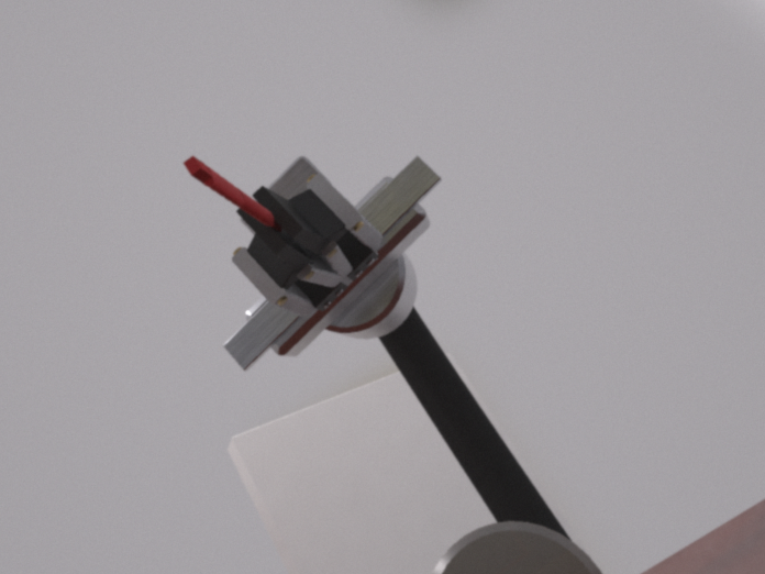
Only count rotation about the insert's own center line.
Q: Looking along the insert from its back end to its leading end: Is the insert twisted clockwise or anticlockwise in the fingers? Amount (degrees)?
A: anticlockwise, 9 degrees
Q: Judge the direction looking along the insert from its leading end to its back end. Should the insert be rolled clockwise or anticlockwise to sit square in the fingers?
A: anticlockwise
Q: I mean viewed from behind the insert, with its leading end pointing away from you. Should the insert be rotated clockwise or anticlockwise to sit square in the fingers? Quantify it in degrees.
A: clockwise, 9 degrees
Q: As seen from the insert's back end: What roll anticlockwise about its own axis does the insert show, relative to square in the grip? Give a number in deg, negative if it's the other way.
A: +9
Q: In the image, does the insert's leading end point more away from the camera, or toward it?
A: toward
